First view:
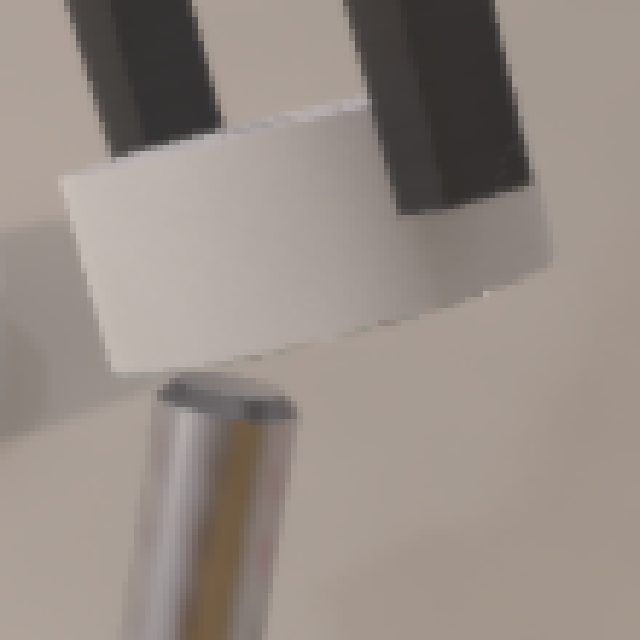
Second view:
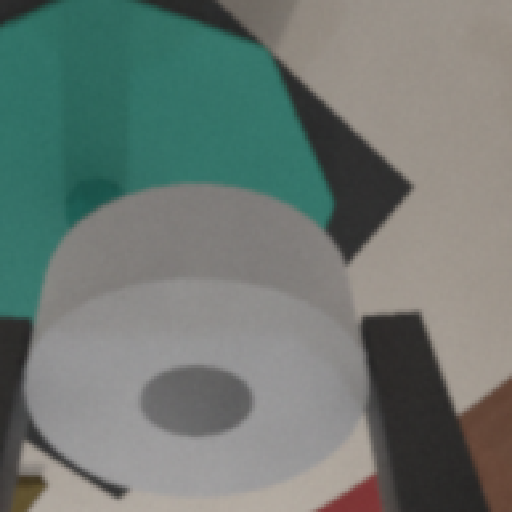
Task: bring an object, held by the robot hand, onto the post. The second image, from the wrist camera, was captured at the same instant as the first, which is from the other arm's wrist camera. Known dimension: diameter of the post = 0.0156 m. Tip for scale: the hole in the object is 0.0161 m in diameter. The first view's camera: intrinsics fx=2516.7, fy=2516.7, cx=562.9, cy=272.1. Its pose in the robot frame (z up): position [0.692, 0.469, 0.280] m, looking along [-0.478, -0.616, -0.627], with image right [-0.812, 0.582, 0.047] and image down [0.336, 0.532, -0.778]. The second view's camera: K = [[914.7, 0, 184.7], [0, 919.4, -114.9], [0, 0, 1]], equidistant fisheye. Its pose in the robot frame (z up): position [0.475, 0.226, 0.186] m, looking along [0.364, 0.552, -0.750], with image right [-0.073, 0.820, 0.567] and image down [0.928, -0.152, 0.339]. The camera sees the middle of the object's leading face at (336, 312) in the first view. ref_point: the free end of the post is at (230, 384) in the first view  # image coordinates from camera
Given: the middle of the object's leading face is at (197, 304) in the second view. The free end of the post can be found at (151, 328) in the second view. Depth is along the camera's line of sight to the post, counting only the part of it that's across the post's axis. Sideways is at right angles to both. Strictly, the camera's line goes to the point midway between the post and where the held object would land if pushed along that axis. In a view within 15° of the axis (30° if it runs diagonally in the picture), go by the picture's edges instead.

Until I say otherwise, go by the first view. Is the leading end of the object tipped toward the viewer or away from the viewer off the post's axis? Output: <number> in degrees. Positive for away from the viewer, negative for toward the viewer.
-3
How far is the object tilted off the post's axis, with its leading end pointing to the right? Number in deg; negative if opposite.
23
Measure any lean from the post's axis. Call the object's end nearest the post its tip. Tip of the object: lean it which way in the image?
Left
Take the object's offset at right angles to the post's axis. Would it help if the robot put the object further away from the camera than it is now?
Yes
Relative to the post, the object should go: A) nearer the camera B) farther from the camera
B
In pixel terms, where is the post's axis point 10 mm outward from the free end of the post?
(244, 293)
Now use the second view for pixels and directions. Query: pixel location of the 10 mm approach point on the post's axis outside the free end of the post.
(163, 354)
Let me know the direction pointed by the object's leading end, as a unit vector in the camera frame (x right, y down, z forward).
[0.02, -0.29, 0.96]
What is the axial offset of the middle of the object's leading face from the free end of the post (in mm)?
10 mm
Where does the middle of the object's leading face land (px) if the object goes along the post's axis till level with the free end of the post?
(183, 282)
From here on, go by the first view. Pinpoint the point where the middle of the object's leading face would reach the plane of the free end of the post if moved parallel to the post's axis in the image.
(322, 400)
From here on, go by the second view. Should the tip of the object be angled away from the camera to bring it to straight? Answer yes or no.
yes
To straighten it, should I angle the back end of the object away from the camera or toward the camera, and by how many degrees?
Toward the camera, 12 degrees
